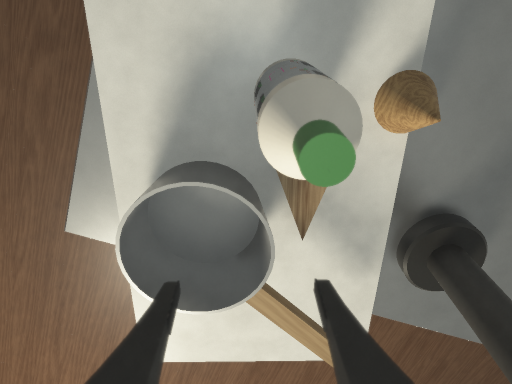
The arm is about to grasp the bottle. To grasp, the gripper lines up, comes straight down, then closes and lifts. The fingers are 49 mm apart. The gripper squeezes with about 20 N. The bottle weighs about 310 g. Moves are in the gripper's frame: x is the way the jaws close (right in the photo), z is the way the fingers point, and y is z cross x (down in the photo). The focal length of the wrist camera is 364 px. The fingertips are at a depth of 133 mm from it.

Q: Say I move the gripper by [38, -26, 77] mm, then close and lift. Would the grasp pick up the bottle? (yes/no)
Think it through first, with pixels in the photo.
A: Open fingertips: [272, 149] and [364, 149]
Their height above the table: 152 mm
Way in: clear.
The fingers overlap it by 17 mm from their tips.
Width at the pads: 27 mm
Once gripped, the pads press on it head-on.
Weight: about 310 g
Center of mass: [299, 113], 1 mm horizontally from the middle of where it's gripped
The pads can hold that.
Answer: yes

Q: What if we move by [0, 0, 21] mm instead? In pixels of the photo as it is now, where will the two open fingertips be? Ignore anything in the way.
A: [188, 252] and [305, 251]

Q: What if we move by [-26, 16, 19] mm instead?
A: [129, 287] and [243, 286]
